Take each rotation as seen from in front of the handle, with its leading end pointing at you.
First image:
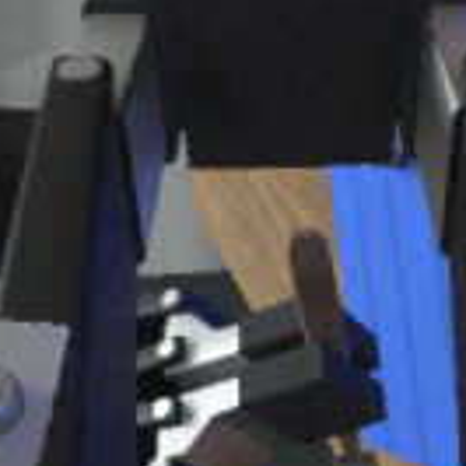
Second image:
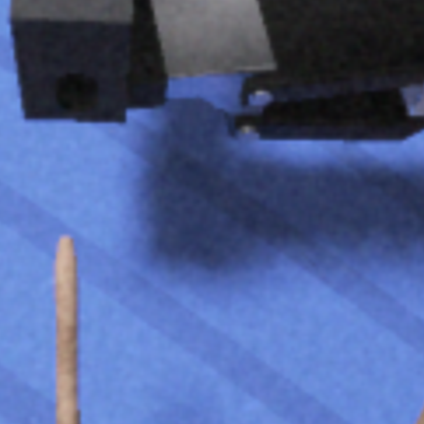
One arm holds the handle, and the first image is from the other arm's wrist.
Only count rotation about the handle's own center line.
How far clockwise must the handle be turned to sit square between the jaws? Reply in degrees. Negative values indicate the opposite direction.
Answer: 0
